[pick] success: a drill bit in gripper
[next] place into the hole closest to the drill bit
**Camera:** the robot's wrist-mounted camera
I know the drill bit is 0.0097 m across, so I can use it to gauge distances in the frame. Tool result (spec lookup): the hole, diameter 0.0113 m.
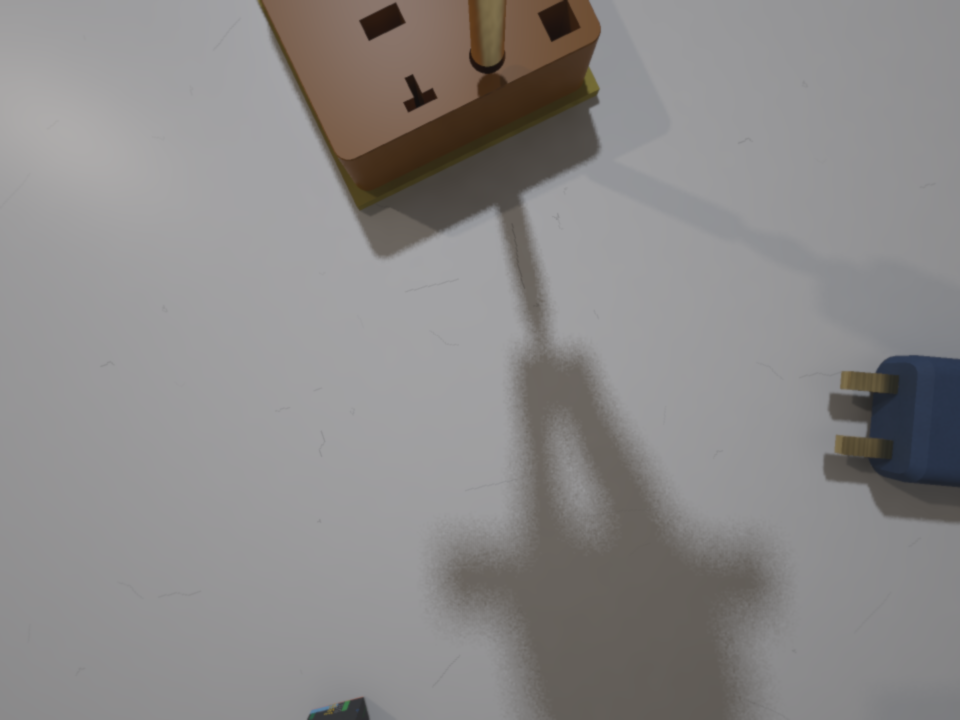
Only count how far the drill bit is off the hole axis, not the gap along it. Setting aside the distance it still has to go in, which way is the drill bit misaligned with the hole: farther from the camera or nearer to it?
Nearer
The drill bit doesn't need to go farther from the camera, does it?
Yes, it does.
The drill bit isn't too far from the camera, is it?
No, it isn't.
